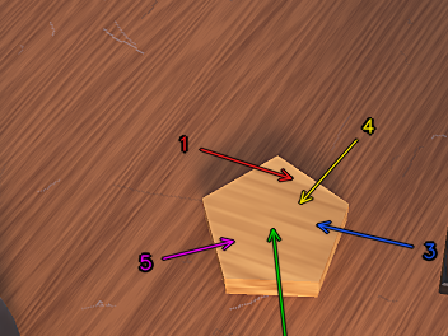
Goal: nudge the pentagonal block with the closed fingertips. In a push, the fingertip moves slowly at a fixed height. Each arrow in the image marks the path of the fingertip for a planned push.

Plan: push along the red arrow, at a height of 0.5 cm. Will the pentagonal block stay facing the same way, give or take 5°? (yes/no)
no
